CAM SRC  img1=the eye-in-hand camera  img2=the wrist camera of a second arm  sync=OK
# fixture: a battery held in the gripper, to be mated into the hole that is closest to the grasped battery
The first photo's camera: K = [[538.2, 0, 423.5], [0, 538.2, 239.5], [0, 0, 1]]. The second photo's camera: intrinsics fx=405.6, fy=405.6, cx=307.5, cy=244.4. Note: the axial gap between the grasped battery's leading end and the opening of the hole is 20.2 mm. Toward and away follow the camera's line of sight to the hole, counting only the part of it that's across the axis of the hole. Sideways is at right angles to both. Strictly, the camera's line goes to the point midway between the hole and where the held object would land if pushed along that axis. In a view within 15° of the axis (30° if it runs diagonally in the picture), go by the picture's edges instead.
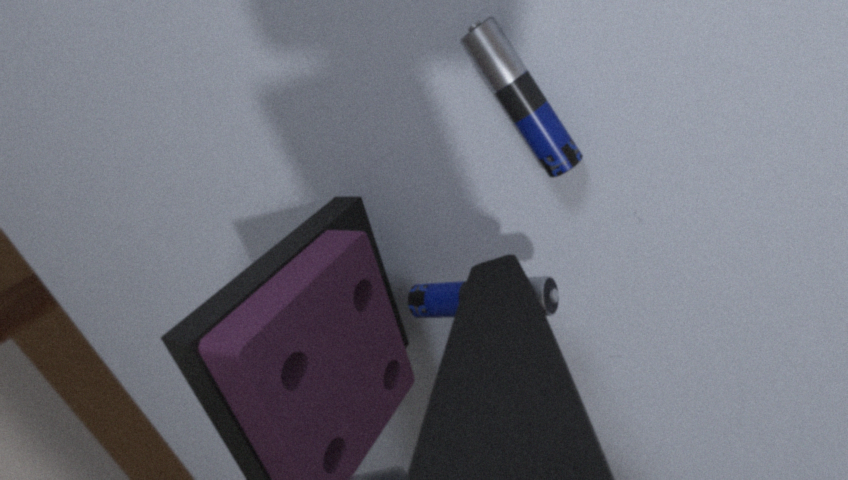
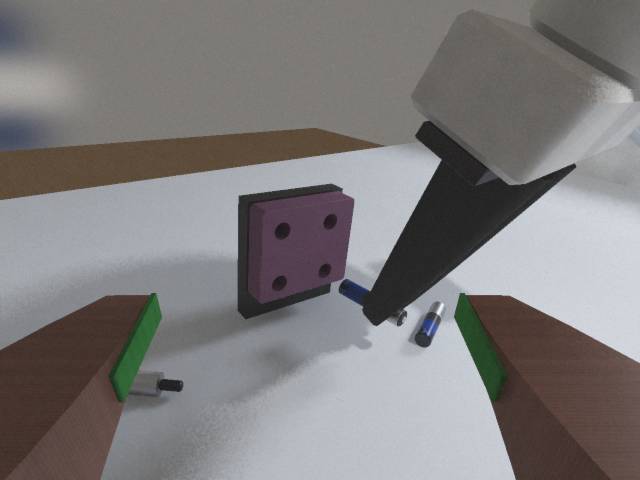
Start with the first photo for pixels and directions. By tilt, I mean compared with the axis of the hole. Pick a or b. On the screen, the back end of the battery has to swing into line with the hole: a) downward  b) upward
a
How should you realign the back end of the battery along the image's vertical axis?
Tilt it down
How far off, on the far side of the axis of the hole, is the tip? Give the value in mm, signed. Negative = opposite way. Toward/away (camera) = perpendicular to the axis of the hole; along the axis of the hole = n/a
0.8
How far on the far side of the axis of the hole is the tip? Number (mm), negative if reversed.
0.8
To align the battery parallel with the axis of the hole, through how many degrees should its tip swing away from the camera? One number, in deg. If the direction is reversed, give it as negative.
-6
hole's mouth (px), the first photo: [363, 295]
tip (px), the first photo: [417, 301]
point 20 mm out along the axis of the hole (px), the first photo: [415, 302]
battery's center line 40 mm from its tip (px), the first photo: [537, 296]
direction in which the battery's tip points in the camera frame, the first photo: [-0.81, 0.10, 0.58]
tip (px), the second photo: [343, 286]
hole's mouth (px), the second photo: [324, 270]
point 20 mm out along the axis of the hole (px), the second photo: [343, 284]
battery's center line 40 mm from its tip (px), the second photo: [396, 315]
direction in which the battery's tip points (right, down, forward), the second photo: [-0.70, -0.36, 0.62]
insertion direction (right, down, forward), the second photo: [-0.57, -0.39, 0.72]
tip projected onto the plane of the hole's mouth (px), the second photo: [324, 272]
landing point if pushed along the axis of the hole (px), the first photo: [365, 294]
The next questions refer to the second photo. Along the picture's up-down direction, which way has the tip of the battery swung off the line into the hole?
Downward
